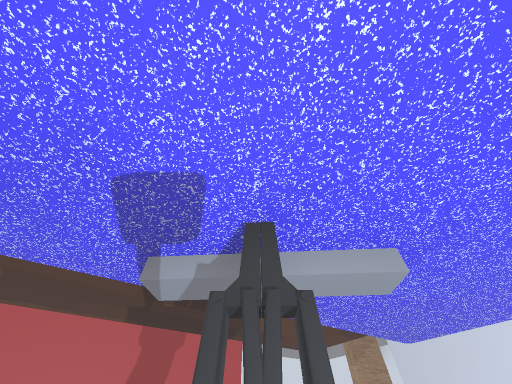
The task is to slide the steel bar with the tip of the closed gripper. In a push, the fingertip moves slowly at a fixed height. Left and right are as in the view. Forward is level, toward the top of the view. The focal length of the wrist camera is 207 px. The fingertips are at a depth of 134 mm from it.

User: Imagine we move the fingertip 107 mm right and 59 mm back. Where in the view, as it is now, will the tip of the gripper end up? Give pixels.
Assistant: (386, 274)

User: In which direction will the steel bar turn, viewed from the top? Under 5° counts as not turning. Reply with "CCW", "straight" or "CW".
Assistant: CW
